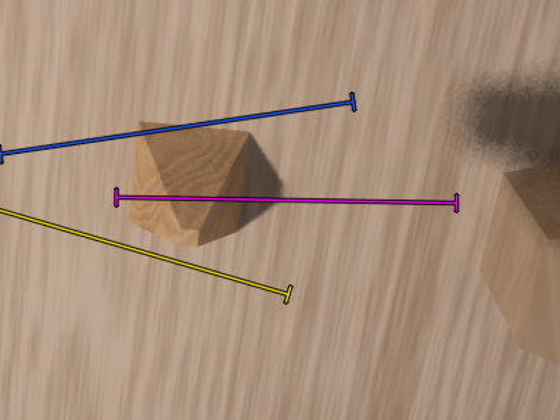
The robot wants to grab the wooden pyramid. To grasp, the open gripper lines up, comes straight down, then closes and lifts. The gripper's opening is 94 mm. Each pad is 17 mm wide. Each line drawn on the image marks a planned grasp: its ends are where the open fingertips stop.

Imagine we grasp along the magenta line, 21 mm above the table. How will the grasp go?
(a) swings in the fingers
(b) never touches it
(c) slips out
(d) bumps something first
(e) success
e
